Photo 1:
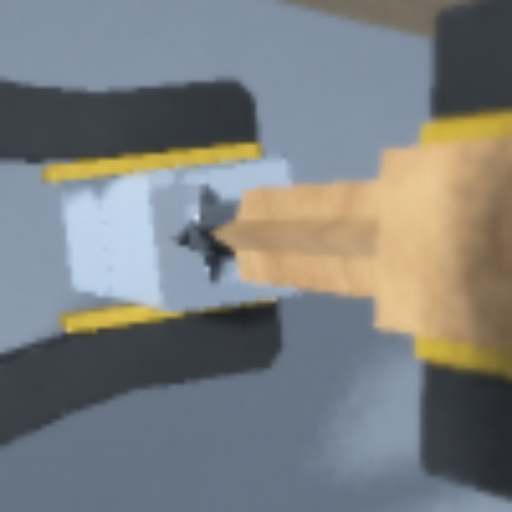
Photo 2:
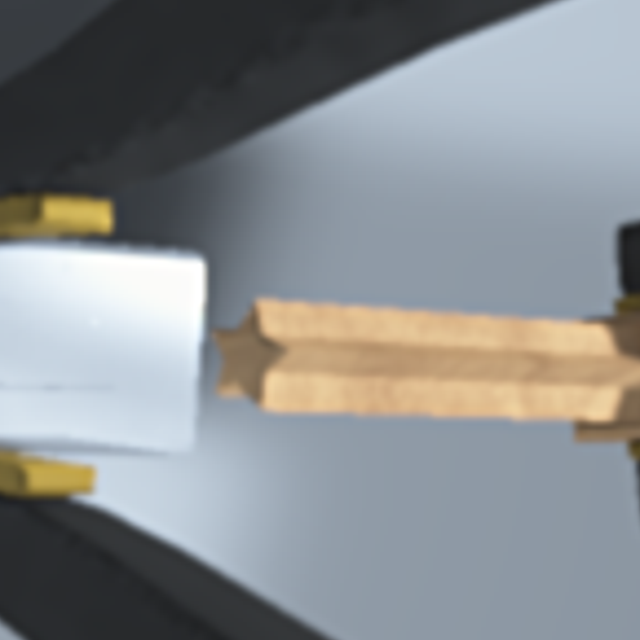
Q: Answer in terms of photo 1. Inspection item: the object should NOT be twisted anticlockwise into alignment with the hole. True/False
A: False

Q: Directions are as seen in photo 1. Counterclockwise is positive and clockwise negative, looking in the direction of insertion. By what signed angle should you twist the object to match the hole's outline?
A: +9°

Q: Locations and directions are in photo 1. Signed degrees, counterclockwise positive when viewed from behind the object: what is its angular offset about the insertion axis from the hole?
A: -9
